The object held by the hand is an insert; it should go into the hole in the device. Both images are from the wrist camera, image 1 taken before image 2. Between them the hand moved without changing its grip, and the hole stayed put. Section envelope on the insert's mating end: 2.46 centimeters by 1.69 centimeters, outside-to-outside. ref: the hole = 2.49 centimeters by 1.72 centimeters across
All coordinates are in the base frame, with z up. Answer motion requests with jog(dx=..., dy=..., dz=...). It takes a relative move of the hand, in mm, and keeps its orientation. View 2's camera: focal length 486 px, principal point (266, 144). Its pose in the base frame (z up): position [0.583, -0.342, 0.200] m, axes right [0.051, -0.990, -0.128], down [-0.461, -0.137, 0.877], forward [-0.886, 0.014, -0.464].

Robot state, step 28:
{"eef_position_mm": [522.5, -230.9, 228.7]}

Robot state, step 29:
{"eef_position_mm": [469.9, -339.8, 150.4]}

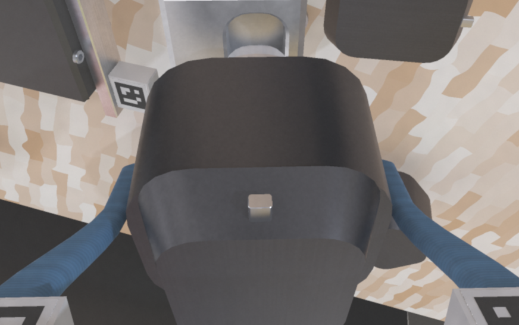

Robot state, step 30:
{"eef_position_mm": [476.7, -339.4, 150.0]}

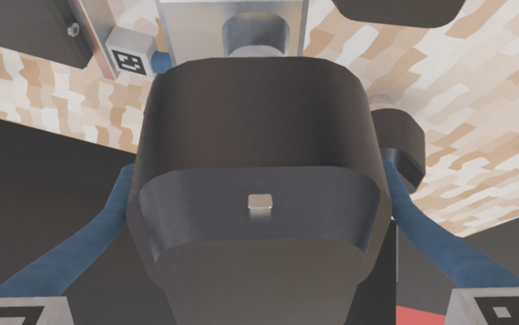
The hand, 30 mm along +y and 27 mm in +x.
jog(dx=27.0, dy=30.0, dz=0.0)
